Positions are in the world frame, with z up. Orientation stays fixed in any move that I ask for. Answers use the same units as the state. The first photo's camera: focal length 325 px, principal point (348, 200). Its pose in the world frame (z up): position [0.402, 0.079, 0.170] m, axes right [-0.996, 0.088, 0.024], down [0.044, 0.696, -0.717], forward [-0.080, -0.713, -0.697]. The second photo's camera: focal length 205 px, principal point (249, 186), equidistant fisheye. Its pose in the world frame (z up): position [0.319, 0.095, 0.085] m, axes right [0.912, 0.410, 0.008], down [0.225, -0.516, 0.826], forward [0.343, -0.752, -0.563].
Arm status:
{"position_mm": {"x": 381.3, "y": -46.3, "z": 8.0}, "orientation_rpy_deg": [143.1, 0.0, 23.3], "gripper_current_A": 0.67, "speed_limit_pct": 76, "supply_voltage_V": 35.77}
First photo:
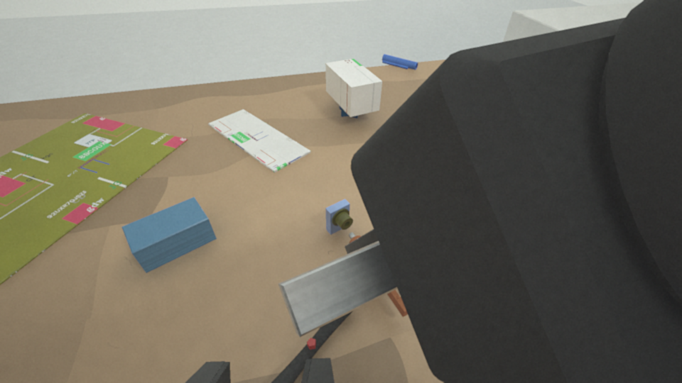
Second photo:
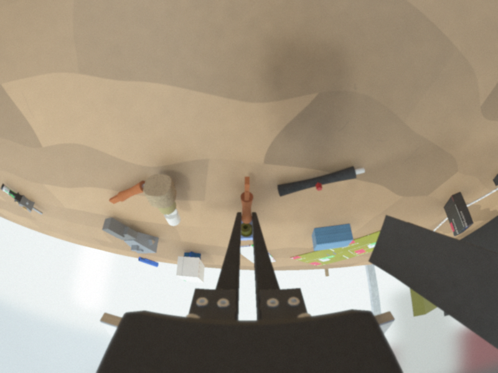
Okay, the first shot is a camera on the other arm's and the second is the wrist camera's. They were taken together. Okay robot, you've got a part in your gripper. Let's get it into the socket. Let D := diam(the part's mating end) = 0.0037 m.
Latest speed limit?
76%

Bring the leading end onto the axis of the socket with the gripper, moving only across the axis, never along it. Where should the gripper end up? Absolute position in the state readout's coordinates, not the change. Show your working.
Now at {"x": 381.3, "y": -46.3, "z": 8.0}
Move by {"x": -1.6, "y": -1.0, "z": 2.2}
x: 381.3 - 1.6 = 379.7
y: -46.3 - 1.0 = -47.3
z: 8.0 + 2.2 = 10.2
Answer: {"x": 379.7, "y": -47.3, "z": 10.2}
